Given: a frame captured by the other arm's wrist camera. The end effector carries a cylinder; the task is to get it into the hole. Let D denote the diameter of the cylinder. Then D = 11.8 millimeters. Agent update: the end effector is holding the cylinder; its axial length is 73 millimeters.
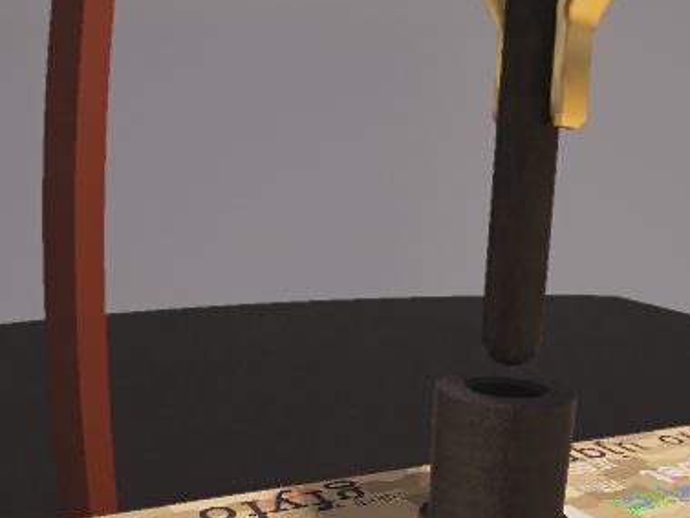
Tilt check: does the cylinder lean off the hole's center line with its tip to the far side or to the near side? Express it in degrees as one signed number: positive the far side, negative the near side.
0
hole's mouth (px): (506, 386)
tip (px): (508, 365)
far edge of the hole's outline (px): (507, 378)
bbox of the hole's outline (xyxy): [468, 377, 544, 396]
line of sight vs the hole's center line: 76 deg
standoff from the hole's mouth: 4.4 mm
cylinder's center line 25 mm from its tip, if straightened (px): (519, 237)
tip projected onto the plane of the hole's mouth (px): (506, 387)
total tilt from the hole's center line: 0 deg
